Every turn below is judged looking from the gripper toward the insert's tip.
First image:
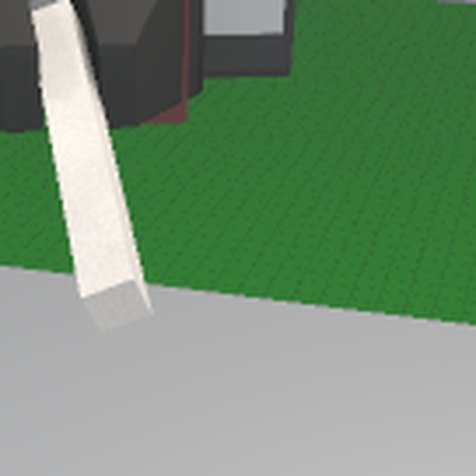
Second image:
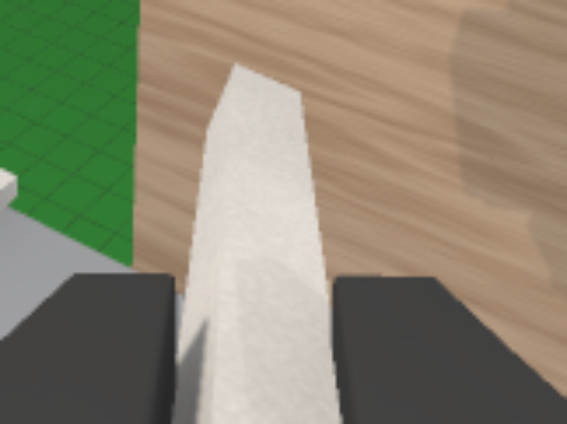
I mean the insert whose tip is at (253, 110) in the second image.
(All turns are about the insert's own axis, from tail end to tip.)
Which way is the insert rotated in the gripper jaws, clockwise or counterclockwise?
Clockwise
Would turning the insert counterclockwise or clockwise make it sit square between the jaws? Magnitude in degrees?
22° counterclockwise
